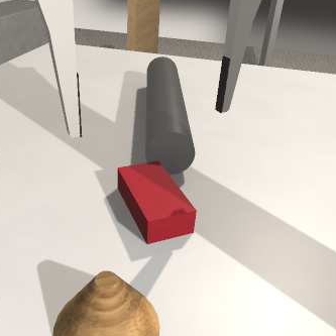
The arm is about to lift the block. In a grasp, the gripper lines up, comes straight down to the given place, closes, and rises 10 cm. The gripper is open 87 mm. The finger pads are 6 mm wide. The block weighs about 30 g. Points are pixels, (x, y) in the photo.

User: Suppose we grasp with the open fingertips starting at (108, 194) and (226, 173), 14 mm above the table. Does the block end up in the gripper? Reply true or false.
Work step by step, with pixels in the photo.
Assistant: Way in: clear.
The fingers overlap it by 3 mm from their tips.
Width at the pads: 31 mm
Once gripped, the pads press on it head-on.
Weight: about 30 g
Center of mass: (153, 198), 5 mm horizontally from the middle of where it's gripped
The pads can hold that.
Answer: true
